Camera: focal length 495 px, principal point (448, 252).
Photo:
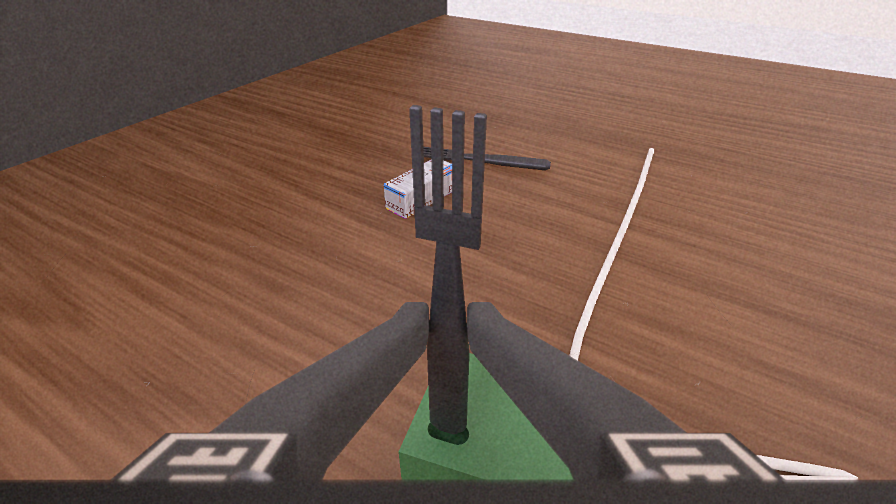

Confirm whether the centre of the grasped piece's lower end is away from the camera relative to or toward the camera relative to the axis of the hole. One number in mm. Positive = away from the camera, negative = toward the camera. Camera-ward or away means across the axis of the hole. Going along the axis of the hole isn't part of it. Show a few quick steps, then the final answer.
Leading end at (448, 427), hole at (448, 431)
Gap along the axis ≈ 2.4 mm
Pushed straight in, it lands at (448, 431)
Its miss has a component of 0.1 px away from the camera
Scale that way ≈ 2.28 px/mm
Offset = 0.1 / 2.28 = 0.0 mm
So: 0.0

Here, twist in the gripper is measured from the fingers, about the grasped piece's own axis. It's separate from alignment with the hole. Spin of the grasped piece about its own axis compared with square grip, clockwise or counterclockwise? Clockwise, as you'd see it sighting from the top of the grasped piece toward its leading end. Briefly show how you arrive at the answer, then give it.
Across its leading end, its midline runs from (437, 424) to (458, 431)
Square in the fingers, that would run from (436, 427) to (459, 427)
So it's rolled about 19° clockwise
So: clockwise

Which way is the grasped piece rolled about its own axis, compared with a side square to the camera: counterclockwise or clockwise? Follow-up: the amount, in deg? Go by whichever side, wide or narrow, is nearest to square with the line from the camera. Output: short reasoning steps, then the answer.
Across its leading end, its midline runs from (437, 424) to (458, 431)
Square to the camera, that would run from (436, 427) to (459, 427)
So it's rolled about 19° clockwise
So: clockwise, 19 deg

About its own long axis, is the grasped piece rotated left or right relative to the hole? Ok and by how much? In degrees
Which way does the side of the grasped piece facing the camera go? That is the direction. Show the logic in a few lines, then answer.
Across its leading end, its midline runs from (437, 424) to (458, 431)
Matched to the hole, that would run from (437, 424) to (458, 431)
So it's rolled about 0°
So: 0 deg
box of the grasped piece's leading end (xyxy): [437, 421, 459, 434]
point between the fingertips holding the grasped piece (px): (448, 319)
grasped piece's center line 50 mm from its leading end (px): (448, 338)
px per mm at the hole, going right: 2.6
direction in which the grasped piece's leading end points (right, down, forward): [0.00, 0.80, 0.60]
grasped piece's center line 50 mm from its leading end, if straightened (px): (448, 339)
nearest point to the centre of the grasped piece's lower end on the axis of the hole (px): (448, 427)
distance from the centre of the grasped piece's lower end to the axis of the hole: 0.0 mm
